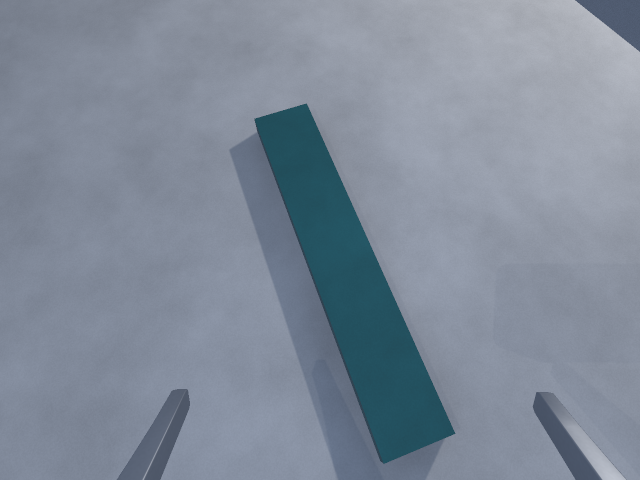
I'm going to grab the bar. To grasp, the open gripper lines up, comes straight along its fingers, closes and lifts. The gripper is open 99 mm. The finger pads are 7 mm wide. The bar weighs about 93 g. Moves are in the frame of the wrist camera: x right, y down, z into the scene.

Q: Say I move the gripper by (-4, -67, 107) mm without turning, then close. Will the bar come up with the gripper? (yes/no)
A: no
